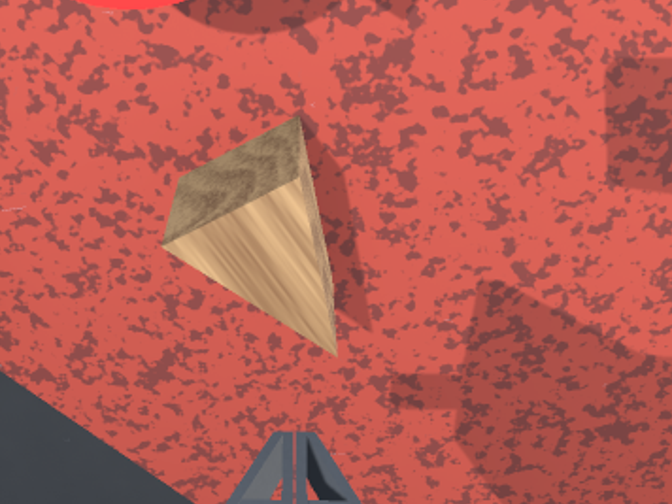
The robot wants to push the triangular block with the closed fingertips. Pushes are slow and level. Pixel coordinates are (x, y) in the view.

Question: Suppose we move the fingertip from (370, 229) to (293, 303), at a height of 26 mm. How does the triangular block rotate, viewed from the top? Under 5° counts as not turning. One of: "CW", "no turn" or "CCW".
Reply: CW
